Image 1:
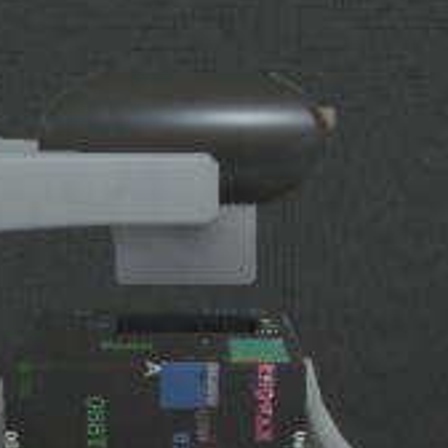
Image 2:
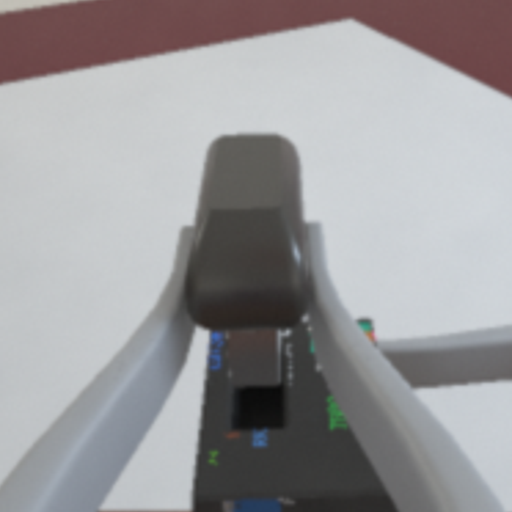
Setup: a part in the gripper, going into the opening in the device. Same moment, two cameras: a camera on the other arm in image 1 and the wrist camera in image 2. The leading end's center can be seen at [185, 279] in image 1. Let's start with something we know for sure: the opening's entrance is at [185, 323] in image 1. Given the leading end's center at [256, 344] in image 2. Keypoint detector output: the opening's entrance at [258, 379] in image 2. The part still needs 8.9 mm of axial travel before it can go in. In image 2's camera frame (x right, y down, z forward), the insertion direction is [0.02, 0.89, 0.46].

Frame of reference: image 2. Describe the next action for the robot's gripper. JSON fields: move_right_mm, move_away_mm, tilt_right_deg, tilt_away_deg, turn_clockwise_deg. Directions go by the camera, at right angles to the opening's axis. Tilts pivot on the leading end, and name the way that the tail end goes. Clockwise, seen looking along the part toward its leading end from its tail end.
{"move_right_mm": 0.0, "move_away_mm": 0.0, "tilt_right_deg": 0, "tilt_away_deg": 0, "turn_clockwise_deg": 0}
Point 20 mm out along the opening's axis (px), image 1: [184, 223]
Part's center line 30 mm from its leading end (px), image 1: [184, 122]
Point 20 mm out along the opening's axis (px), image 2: [254, 297]
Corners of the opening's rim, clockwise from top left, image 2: [236, 340], [283, 338], [284, 425], [230, 427]
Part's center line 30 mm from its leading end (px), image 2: [249, 210]
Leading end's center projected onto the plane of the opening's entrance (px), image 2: [258, 379]
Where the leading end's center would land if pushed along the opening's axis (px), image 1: [185, 323]
